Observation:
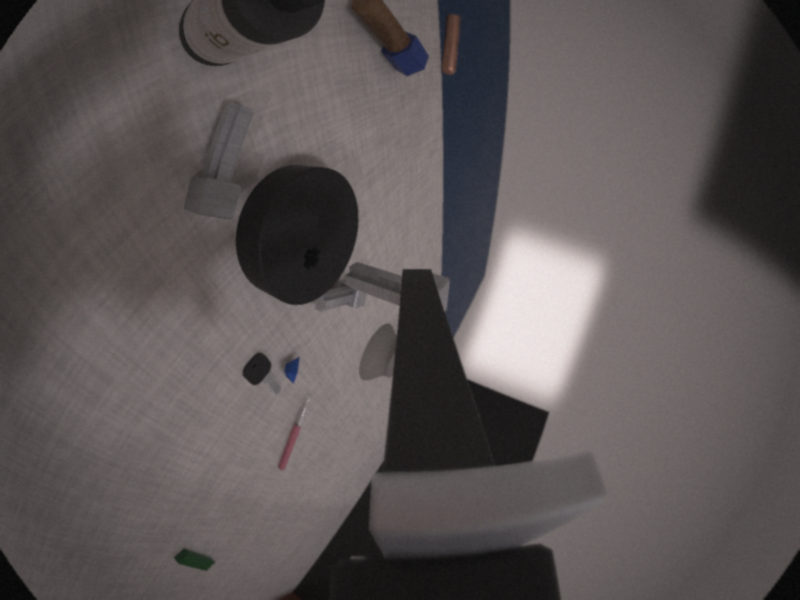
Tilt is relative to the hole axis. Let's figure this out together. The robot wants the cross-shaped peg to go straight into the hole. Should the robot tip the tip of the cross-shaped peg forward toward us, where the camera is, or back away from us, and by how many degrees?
Forward toward us, 4 degrees.
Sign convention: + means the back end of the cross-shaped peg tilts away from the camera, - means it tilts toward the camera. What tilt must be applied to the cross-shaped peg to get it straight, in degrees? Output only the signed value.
+4
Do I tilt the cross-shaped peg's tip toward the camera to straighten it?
Yes.
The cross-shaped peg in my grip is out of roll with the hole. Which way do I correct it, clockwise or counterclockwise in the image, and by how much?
Counterclockwise, by 34°.
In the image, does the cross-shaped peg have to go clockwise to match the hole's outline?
No.
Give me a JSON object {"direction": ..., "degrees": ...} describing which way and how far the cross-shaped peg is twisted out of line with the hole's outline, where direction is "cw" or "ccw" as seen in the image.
{"direction": "cw", "degrees": 34}
